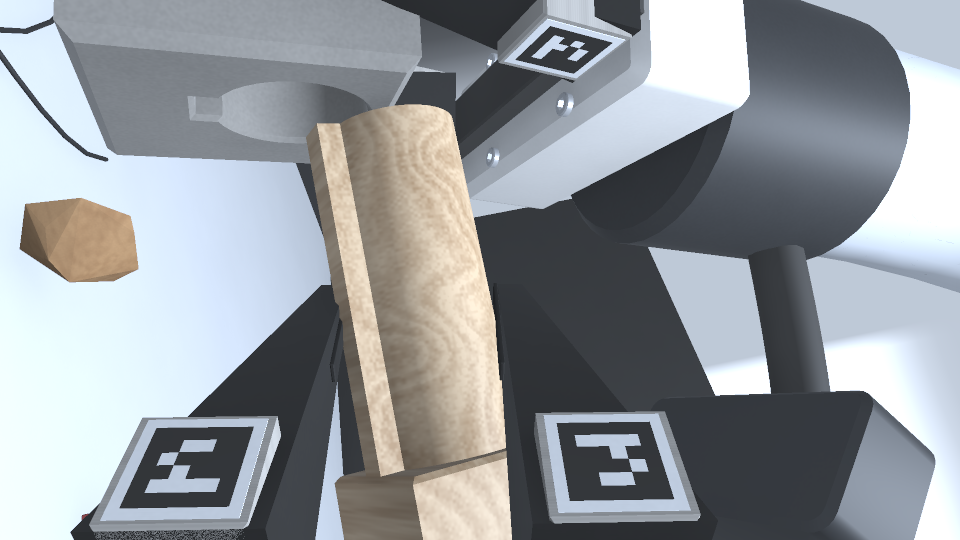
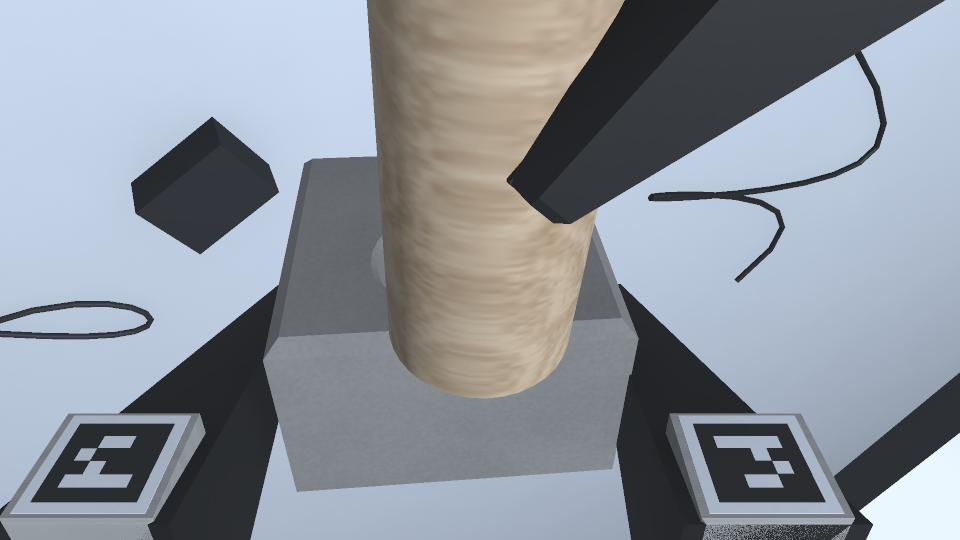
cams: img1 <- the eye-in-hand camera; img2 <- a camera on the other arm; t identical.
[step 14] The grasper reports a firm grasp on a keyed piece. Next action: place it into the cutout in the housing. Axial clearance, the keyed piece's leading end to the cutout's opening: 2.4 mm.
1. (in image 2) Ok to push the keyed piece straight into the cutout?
No. Swing the keyed piece's tail end 2° left and 7° farther from the camera, pivoting on its tip. Roll it 11° counterclockwise, as seen from its tail end. Shift the keyed piece 2 mm left and 18 mm farther from the camera. Then slide it straight in.
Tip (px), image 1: (391, 131)
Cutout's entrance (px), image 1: (294, 115)
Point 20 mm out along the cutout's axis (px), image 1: (297, 216)
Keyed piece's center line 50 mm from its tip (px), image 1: (440, 380)
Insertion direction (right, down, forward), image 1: [-0.07, -0.98, 0.18]
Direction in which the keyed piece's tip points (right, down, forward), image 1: [-0.21, -0.97, 0.16]
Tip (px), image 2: (479, 322)
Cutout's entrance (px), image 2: (463, 256)
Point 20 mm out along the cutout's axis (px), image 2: (462, 145)
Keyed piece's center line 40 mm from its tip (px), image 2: (498, 60)
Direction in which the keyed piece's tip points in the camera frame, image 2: [-0.05, 0.70, 0.71]
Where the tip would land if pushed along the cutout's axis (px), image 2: (479, 335)
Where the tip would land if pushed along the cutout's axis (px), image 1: (390, 120)
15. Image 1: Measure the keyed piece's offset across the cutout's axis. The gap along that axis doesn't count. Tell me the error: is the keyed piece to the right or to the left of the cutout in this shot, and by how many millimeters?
To the right, 18 millimeters
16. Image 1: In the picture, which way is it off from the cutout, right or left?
right
